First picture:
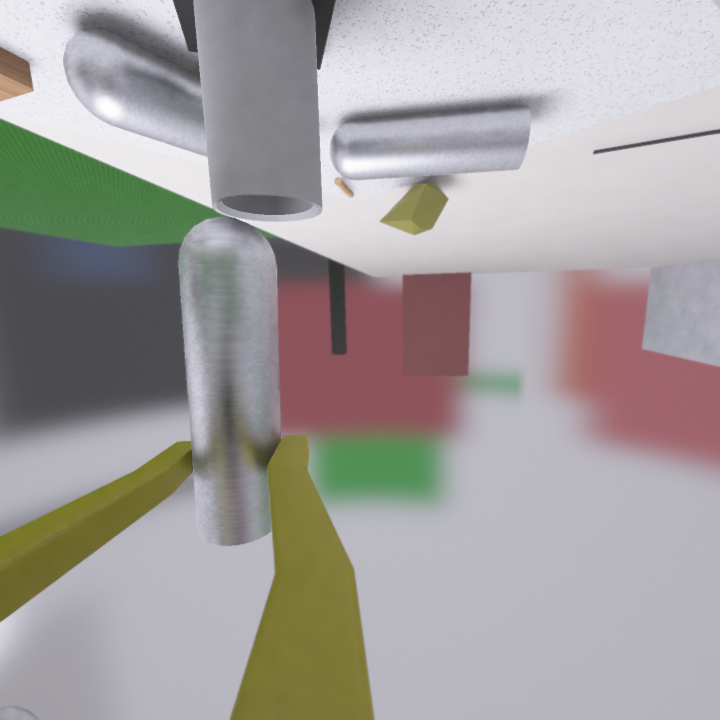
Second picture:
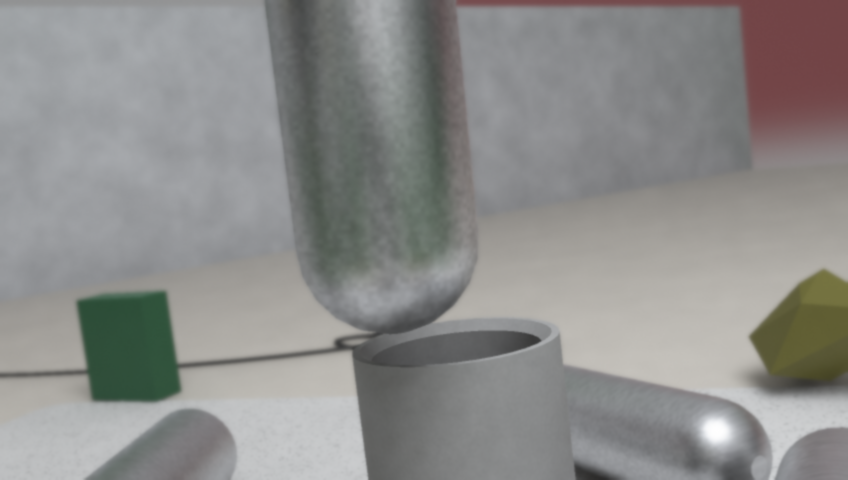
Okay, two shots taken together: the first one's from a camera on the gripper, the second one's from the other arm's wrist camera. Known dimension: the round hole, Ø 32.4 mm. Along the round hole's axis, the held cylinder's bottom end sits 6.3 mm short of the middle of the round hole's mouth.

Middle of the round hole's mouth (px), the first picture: [269, 210]
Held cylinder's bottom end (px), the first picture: [227, 218]
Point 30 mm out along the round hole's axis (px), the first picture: [274, 292]
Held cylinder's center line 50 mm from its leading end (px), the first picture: [234, 367]
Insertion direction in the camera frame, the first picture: [-0.02, -0.99, -0.17]
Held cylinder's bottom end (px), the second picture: [397, 329]
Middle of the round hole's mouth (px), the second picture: [455, 339]
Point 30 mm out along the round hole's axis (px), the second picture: [436, 181]
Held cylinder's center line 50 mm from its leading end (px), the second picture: [364, 30]
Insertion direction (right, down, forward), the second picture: [0.12, 0.99, 0.10]
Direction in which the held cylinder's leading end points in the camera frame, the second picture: [0.10, 0.99, 0.14]
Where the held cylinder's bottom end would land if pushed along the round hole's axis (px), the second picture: [402, 365]
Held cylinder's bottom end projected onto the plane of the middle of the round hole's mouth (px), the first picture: [225, 198]
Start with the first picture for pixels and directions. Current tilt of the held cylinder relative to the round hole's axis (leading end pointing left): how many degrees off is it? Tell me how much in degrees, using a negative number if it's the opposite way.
-2
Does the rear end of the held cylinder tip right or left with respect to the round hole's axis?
Left
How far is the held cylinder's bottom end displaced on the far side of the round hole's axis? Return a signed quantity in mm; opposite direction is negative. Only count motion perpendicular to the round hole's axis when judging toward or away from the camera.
-11.8
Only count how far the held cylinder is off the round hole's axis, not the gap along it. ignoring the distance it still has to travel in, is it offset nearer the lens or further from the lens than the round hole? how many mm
nearer the lens, 11.8 mm
